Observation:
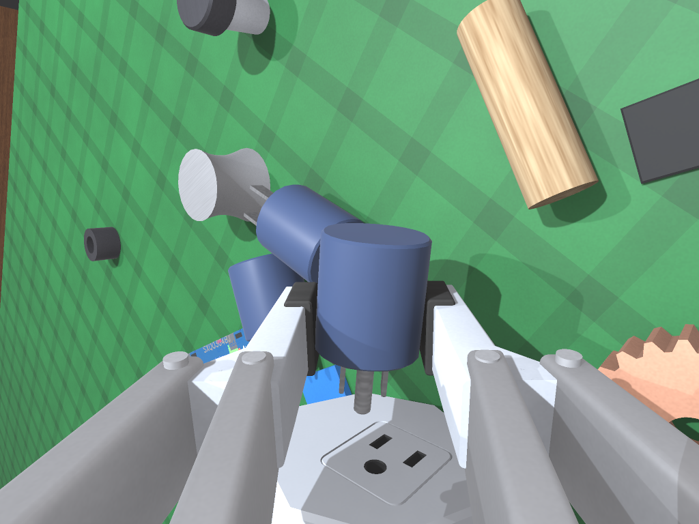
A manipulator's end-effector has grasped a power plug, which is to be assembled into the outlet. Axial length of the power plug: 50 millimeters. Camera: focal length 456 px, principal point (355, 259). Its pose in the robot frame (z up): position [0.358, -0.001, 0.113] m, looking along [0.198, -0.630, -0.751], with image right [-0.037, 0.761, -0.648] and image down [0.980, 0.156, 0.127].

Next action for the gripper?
Swing the power plug's tail end 2° left and 3° away from the camera, pivoting on its tip. Turn it 39° clockwise, as seen from its tail end. Move the power plug 8.3 mm right and 1.5 mm toward the camera. Then guide it straight in.
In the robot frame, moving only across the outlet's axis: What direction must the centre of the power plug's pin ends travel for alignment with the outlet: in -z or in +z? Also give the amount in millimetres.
3.7 mm -z
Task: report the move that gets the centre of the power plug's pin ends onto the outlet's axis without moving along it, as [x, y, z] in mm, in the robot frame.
[0.0, 7.6, -3.7]
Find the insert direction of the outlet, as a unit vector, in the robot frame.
[1.00, 0.00, 0.00]
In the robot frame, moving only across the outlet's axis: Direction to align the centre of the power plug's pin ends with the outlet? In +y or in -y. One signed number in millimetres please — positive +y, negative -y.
7.6
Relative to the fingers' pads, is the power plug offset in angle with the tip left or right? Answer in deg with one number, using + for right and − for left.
-5
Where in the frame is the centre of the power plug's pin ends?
(362, 399)
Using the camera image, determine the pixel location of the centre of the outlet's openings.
(387, 457)
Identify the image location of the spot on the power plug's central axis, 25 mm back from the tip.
(369, 320)
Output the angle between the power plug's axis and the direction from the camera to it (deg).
59
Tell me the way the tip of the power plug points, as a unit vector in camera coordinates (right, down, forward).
[-0.07, 0.97, 0.24]
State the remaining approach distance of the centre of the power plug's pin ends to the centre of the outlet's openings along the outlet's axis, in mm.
17.3 mm
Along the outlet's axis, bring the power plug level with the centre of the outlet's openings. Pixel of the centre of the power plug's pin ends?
(359, 452)
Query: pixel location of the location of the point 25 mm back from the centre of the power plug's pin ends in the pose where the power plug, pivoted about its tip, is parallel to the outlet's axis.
(365, 318)
